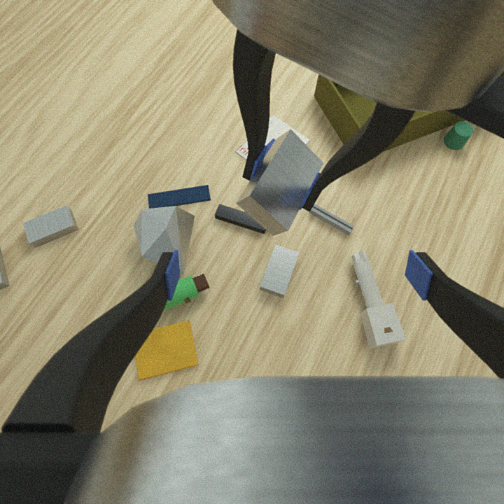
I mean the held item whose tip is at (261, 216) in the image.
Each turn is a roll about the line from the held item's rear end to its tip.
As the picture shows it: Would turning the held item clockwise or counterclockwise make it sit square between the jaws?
Counterclockwise

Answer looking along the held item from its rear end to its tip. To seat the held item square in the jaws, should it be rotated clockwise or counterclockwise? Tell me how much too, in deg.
Clockwise, 26.1°

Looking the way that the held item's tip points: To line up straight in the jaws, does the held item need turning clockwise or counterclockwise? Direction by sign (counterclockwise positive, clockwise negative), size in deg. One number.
-26.1

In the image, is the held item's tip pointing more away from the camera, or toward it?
Toward
